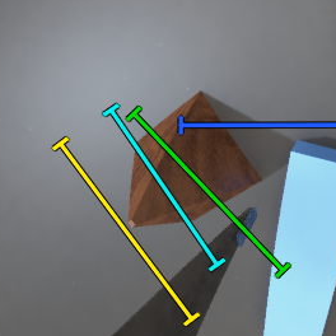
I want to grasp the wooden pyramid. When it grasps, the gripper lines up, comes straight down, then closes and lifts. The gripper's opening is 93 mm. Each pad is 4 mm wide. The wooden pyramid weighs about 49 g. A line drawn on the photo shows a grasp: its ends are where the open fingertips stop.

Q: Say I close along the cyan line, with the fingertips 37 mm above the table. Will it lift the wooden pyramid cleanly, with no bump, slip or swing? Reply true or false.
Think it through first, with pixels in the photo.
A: Open fingertips: (111, 110) and (217, 264)
Way in: clear.
The fingers overlap it by 30 mm from their tips.
Width at the pads: 27 mm
Once gripped, the pads press on it about 25° from head-on.
Weight: about 49 g
Center of mass: (181, 174), 1 mm horizontally from the middle of where it's gripped
The pads can hold that.
Answer: true
